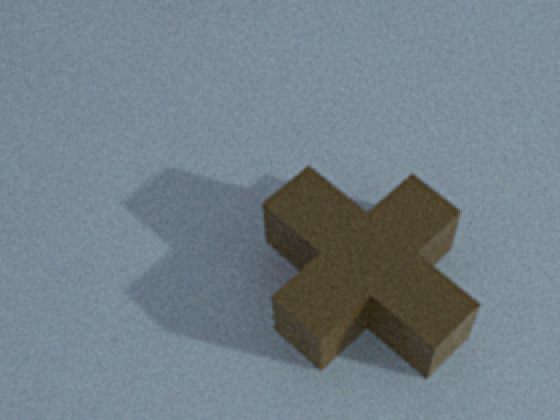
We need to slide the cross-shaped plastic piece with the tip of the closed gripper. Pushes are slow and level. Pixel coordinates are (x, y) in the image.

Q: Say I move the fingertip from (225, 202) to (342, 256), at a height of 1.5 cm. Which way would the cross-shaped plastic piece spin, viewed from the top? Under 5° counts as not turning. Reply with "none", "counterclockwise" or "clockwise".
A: none
